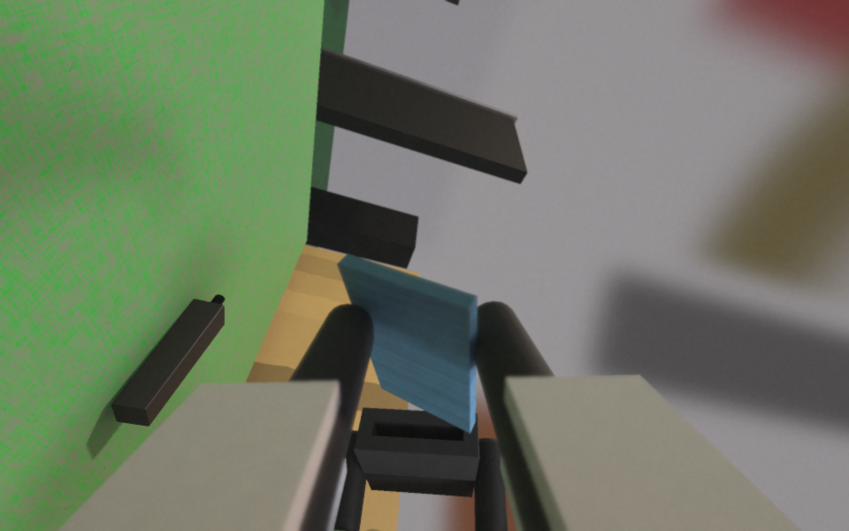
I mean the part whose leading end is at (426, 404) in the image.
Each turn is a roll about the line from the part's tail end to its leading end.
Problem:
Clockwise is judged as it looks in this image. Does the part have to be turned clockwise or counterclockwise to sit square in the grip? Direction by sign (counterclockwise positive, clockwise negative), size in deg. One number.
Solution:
+30

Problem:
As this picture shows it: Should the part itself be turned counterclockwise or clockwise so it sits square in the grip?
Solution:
counterclockwise
